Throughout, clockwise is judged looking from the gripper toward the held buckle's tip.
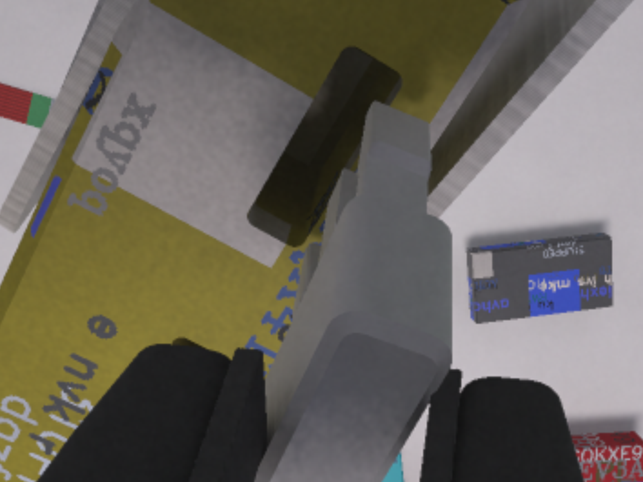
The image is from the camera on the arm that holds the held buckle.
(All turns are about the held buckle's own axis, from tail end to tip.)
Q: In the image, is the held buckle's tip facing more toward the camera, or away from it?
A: Away

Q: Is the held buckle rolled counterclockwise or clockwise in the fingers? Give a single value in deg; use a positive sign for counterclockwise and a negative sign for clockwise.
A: -21

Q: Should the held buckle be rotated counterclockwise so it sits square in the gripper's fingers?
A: Yes
